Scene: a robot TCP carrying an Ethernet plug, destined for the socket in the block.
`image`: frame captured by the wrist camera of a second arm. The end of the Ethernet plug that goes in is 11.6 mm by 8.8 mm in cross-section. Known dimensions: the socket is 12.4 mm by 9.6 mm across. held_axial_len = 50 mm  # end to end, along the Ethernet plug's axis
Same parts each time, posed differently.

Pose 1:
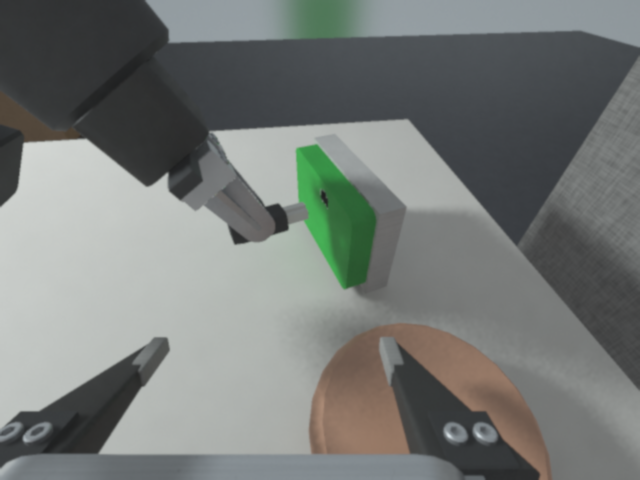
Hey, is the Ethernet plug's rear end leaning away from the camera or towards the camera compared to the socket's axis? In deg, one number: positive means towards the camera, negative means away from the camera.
+2.5
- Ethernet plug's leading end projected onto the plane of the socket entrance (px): (326, 205)

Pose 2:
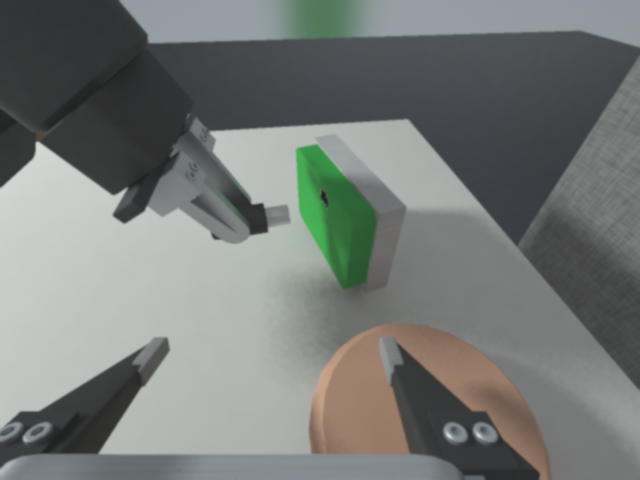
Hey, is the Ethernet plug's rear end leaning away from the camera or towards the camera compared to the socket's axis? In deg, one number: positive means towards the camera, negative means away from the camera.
-7.3
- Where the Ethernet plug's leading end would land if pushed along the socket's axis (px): (324, 205)
